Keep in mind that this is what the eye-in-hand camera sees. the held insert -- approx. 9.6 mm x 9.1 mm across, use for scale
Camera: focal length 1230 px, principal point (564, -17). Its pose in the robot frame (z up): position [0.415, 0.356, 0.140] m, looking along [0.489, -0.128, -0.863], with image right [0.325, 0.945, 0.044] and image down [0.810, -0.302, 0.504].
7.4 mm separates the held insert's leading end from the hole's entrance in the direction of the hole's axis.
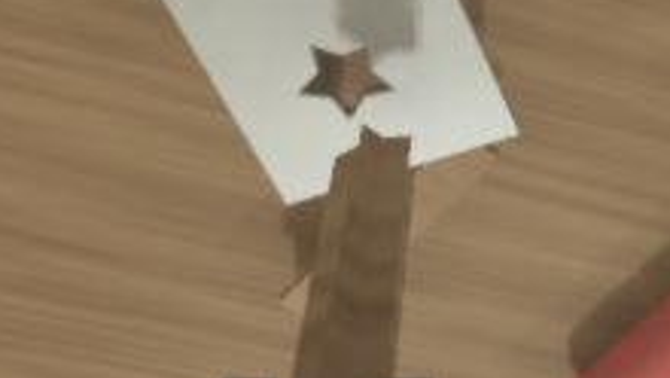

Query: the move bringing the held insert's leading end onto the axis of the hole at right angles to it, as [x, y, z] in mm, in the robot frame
[-6.5, -2.3, 0.0]

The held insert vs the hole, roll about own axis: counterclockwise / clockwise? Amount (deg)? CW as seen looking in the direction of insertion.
19 degrees clockwise

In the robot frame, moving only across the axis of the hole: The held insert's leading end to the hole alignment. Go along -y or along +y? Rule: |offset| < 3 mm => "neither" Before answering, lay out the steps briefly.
Move right ≈ -5.3 mm, along [0.52, 0.86, 0.00]
Move to the far side ≈ -4.3 mm, along [0.86, -0.52, 0.00]
y: -5.3 × 0.86 + -4.3 × -0.52 = -2.3 mm
Answer: neither

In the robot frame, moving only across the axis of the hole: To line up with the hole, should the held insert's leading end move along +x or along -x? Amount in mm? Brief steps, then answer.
Move right ≈ -5.3 mm, along [0.52, 0.86, 0.00]
Move to the far side ≈ -4.3 mm, along [0.86, -0.52, 0.00]
x: -5.3 × 0.52 + -4.3 × 0.86 = -6.5 mm
Answer: 6.5 mm -x

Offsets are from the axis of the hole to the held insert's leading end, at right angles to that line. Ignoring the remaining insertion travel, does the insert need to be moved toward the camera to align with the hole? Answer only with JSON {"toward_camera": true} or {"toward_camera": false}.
{"toward_camera": true}

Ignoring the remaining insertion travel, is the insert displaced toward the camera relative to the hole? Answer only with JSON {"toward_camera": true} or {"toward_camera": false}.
{"toward_camera": false}

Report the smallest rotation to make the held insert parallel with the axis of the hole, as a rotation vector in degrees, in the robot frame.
[0, 1, 0]
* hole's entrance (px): (344, 79)
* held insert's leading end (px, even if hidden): (379, 153)
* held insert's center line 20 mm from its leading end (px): (361, 273)
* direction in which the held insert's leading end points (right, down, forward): [-0.04, -0.49, 0.87]
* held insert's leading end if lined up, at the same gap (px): (337, 116)
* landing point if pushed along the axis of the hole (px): (384, 115)
